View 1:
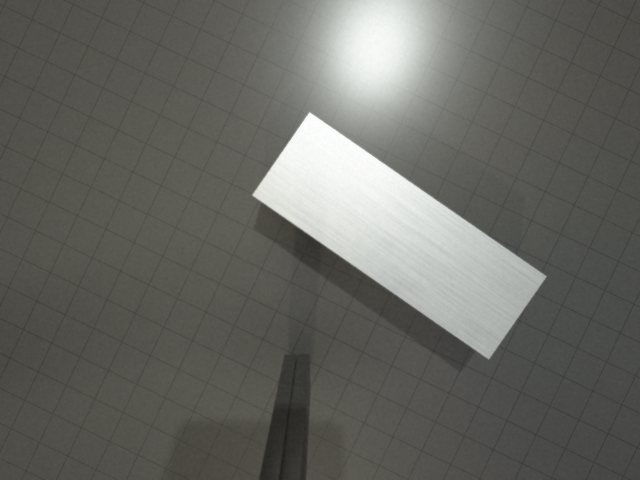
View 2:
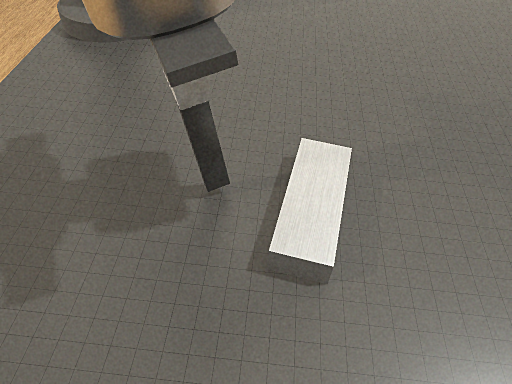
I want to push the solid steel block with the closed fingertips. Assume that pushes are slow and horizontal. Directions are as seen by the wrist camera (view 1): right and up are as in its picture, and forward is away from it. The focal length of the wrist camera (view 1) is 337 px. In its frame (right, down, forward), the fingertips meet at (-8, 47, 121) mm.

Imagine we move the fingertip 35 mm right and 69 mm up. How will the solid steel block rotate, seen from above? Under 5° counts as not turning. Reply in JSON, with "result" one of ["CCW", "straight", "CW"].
{"result": "CW"}

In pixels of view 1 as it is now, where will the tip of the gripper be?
(396, 179)

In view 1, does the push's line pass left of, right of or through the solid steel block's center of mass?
Left of it

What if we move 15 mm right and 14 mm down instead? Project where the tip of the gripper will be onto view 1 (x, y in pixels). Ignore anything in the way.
(338, 409)

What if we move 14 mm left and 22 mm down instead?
(260, 431)

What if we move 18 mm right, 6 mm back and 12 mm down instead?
(349, 413)

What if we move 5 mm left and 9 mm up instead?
(284, 347)
